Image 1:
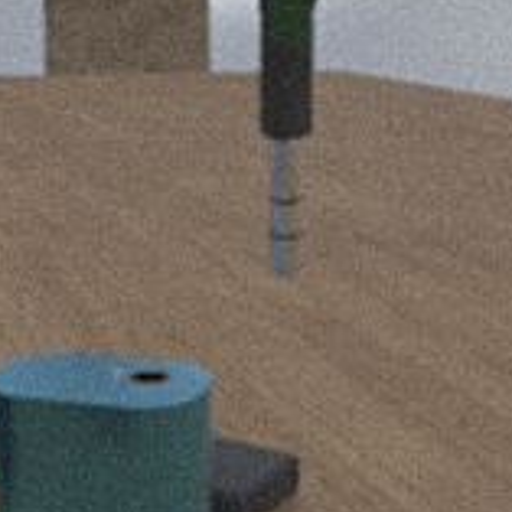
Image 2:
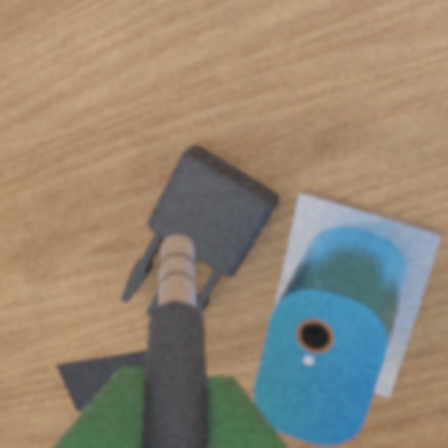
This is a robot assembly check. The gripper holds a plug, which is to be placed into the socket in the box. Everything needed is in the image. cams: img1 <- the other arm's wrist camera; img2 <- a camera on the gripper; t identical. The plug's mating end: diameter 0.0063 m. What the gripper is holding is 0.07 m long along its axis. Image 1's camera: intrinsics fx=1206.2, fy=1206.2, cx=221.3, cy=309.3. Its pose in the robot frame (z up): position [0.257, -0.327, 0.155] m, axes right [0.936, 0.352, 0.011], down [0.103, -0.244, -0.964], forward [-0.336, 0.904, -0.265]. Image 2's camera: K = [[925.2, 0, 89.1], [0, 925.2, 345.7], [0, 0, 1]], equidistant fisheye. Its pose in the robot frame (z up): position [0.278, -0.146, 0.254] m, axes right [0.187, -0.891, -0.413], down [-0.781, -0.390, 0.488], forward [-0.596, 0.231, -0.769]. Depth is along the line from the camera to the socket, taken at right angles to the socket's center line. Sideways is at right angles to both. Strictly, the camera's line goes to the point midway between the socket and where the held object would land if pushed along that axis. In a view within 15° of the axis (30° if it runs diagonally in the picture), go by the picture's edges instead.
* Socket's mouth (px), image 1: (149,377)
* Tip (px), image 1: (285,272)
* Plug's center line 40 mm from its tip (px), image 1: (286,76)
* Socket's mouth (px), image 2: (315,336)
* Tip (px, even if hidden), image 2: (177,247)
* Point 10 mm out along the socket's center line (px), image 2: (304,360)
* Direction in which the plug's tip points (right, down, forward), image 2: [0.09, -0.52, 0.85]
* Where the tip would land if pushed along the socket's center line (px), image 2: (199,221)
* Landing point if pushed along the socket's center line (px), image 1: (283,339)

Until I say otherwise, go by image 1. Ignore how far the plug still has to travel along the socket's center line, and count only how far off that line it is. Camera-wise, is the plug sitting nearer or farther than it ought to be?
farther

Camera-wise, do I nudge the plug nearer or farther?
nearer

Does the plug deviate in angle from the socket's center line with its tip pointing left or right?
Right

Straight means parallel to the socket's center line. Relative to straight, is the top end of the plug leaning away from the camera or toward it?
It leans 19 degrees toward the camera.

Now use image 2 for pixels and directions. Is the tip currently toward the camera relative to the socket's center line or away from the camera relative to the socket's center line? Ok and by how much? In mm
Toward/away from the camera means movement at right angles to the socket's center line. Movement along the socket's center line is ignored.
Toward, 9 mm

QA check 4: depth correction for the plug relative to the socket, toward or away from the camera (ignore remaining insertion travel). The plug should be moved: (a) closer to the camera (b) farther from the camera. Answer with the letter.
b

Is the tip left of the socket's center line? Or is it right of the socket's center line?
Left
